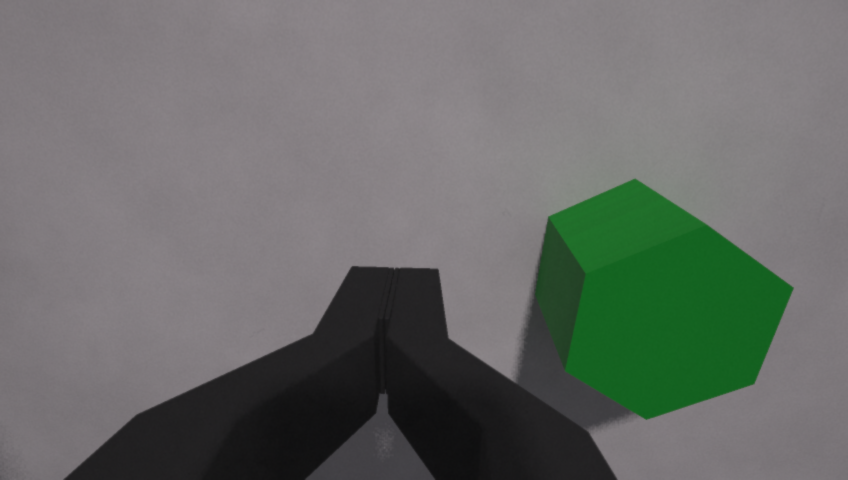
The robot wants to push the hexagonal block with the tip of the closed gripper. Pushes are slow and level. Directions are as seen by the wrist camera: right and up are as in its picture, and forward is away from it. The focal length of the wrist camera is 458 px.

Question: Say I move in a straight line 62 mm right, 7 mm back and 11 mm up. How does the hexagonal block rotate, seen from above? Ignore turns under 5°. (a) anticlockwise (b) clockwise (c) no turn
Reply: b

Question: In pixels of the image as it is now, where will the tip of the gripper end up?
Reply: [651, 260]

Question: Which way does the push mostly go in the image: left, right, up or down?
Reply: right

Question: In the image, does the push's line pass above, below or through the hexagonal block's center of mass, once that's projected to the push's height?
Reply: Above it

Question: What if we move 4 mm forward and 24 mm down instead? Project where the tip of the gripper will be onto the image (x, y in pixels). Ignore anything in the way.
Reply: [396, 389]

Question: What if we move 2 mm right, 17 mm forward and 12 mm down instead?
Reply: [405, 334]

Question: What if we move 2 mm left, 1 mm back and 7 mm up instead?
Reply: [388, 273]

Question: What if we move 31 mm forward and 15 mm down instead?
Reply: [401, 336]

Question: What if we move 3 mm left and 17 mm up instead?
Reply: [382, 234]
